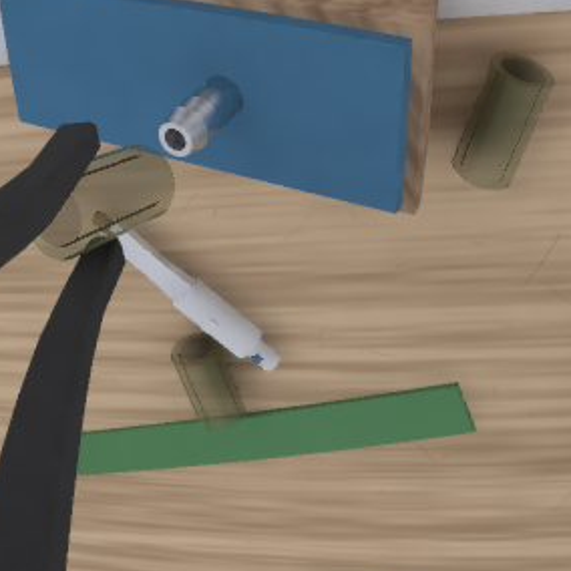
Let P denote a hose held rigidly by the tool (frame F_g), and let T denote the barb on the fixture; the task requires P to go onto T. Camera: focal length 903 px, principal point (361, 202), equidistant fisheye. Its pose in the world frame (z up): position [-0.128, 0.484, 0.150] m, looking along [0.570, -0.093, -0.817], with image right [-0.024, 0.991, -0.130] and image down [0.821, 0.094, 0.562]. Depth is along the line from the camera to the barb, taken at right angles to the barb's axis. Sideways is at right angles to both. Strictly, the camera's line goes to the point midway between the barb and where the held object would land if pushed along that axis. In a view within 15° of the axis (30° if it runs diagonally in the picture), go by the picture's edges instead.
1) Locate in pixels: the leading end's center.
(141, 182)

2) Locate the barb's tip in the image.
(175, 139)

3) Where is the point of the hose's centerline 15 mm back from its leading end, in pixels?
(98, 199)

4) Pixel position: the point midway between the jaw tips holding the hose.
(95, 193)

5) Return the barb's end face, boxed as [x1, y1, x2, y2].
[158, 122, 191, 156]

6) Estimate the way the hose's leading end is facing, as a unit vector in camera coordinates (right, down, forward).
[0.30, -0.22, 0.93]

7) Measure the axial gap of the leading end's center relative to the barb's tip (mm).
13.0

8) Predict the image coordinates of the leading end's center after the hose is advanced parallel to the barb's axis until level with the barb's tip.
(176, 149)

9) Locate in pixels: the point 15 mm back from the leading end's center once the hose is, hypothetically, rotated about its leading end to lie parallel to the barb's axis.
(96, 224)

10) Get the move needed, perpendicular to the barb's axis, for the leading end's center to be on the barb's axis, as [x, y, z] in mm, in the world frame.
[-2.2, -0.1, 0.0]

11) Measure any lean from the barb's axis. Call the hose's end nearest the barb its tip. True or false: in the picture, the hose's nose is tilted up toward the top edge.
False

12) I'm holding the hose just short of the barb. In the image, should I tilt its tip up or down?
Up

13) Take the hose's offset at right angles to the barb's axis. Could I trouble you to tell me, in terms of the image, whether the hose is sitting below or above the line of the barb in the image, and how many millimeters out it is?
Below, 1.6 mm

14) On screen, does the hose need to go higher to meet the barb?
Yes

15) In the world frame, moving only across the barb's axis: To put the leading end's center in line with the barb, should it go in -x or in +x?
-x

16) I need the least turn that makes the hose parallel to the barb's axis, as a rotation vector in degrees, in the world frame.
[2, 19, 5]

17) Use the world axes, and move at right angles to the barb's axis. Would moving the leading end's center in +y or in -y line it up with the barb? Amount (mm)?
0.1 mm -y

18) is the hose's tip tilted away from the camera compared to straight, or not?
yes

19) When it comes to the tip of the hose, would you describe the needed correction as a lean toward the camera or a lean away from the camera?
Toward

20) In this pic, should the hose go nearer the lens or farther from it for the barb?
Nearer
